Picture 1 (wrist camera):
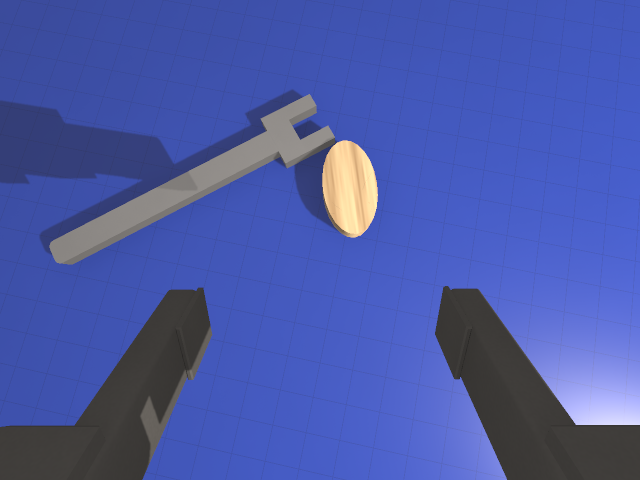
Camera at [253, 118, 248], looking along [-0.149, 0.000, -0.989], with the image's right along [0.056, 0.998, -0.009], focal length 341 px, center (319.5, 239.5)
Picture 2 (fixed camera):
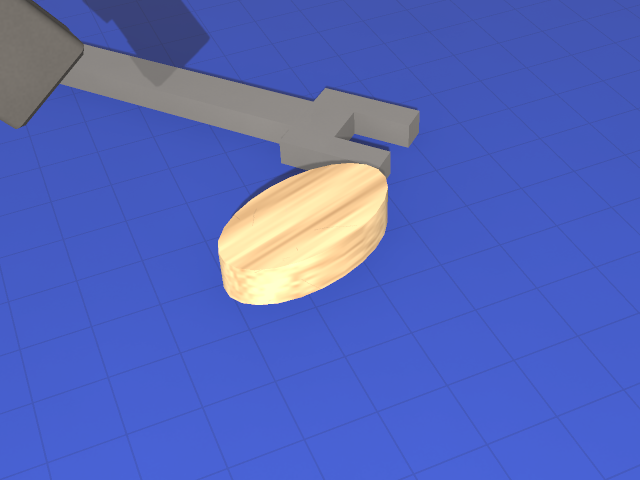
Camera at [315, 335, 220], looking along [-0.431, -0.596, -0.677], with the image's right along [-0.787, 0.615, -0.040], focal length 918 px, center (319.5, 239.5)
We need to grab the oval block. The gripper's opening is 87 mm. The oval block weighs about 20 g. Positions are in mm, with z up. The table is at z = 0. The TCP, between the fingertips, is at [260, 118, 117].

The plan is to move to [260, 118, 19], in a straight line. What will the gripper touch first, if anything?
Nothing
